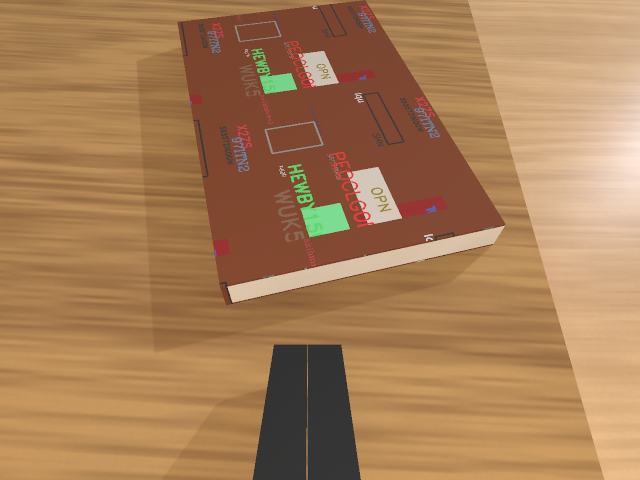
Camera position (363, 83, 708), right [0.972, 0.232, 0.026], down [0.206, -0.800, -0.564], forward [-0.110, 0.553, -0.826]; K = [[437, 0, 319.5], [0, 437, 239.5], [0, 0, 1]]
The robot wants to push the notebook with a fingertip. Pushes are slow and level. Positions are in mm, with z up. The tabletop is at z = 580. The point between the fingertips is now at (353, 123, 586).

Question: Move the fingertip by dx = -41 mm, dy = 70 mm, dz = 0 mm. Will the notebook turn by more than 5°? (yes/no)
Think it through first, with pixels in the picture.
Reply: The push goes from (307, 360) to (247, 160).
In the picture, it goes mostly up.
The center of mass is at (311, 117).
The push's line passes left of the center of mass.
Pushing up, left of the center of mass, turns it clockwise.
Answer: yes

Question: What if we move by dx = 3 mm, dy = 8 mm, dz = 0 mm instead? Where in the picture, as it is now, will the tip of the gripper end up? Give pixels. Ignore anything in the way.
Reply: (324, 337)

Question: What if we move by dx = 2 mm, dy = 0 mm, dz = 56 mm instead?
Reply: (318, 257)
